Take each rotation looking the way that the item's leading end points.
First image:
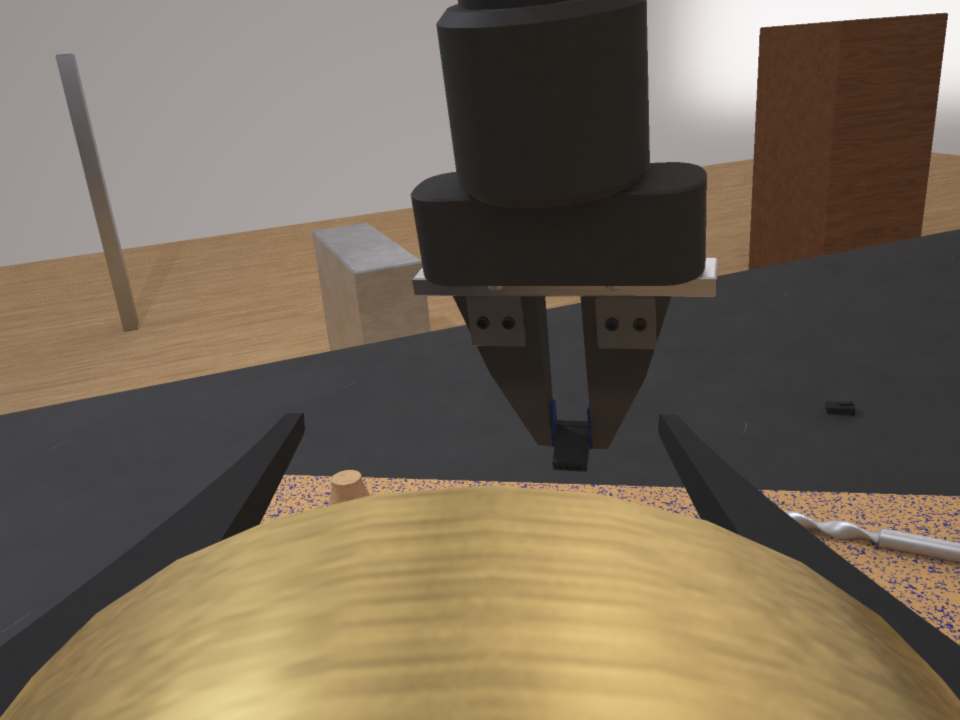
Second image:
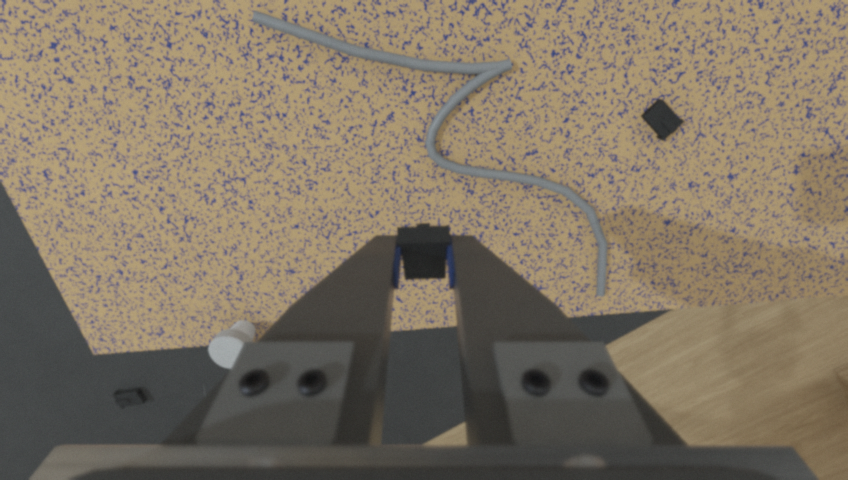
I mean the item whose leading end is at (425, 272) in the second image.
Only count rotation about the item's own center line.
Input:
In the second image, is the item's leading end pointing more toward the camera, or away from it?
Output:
Away

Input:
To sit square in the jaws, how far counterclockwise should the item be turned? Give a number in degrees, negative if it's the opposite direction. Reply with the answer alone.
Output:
-1
